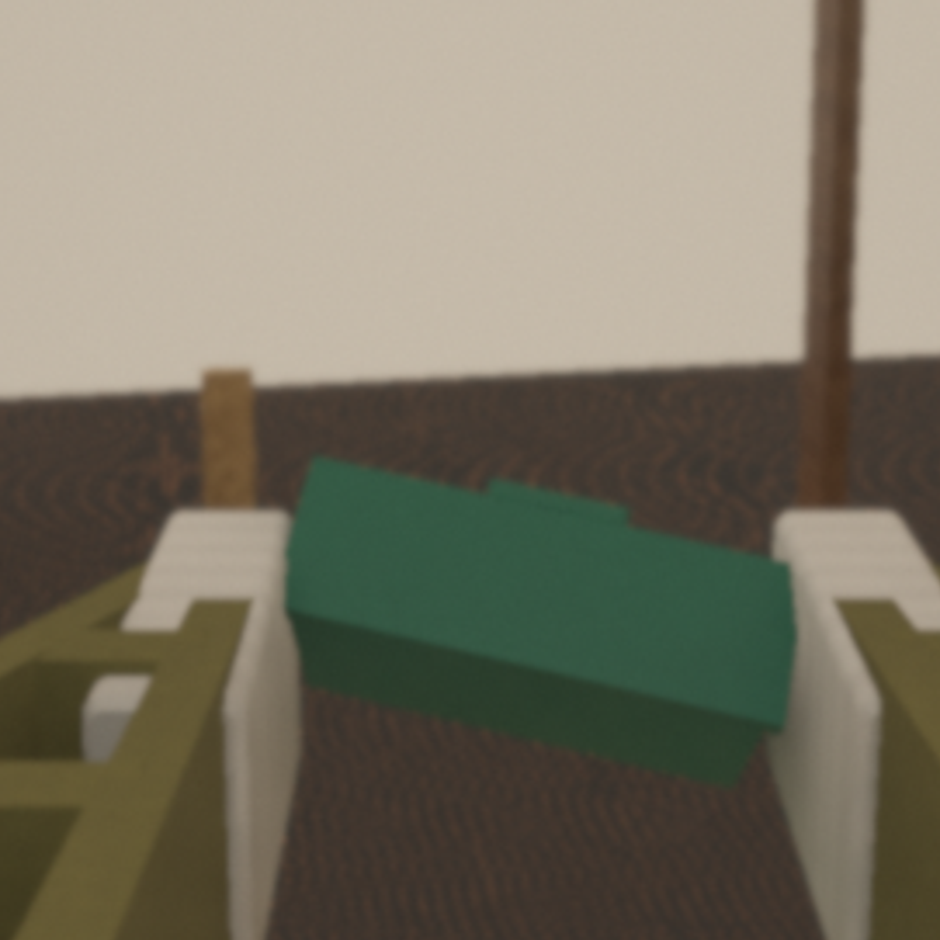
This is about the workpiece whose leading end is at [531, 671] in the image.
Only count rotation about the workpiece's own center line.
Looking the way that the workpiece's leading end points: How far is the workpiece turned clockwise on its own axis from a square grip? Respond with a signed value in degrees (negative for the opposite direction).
13
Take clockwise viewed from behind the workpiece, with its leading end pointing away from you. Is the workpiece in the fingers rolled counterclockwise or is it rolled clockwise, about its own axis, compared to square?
clockwise
